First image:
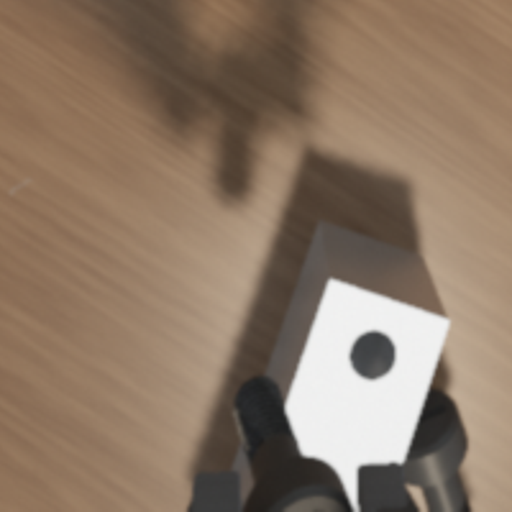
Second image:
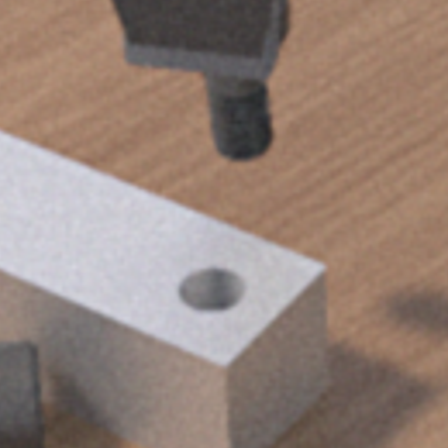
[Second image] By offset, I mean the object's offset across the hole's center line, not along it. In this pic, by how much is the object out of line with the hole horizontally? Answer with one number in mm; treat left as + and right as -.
-5 mm

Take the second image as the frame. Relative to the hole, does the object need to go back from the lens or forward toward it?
Forward toward the lens, 20 mm.

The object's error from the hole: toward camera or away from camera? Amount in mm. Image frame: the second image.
Away from camera, 20 mm.

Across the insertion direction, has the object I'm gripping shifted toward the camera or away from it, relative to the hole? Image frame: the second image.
It has shifted away from the camera.

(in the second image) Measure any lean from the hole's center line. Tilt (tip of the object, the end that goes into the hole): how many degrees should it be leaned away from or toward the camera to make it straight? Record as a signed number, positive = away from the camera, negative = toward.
-12°
